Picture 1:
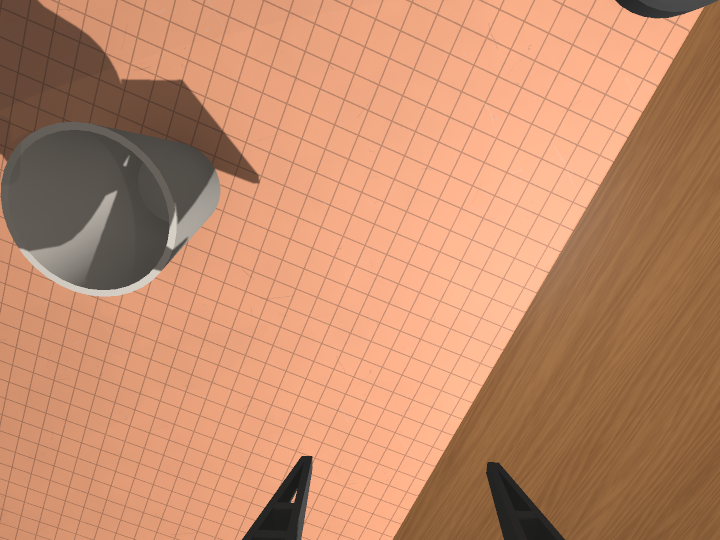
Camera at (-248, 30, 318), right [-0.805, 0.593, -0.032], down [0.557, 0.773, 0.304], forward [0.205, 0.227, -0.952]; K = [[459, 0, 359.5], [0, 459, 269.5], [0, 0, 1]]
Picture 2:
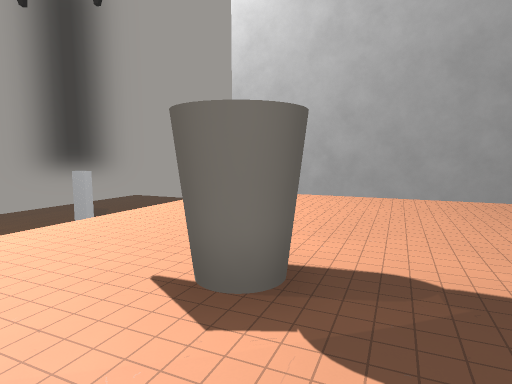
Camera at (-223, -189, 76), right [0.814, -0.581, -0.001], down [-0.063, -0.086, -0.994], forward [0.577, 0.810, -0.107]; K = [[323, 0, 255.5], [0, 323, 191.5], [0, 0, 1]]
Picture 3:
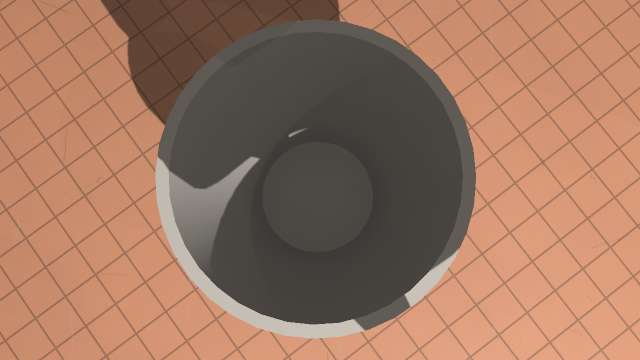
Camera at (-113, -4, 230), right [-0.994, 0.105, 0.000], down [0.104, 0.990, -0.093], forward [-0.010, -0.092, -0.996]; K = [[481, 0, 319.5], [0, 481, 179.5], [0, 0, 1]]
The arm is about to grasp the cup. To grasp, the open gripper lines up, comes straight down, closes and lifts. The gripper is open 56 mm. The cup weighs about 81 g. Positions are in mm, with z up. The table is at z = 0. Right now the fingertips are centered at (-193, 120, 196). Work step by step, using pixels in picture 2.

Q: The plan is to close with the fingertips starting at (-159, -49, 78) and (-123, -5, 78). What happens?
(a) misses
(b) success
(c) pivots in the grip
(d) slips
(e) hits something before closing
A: Open fingertips: (193, 153) and (216, 154)
Their height above the table: 78 mm
Way in: clear.
The fingers overlap it by 26 mm from their tips.
Width at the pads: 9 mm
Once gripped, the pads press on it about 10° from head-on.
Weight: about 81 g
Center of mass: (240, 199), 39 mm horizontally from the middle of where it's gripped
The pads can hold that.
Answer: b
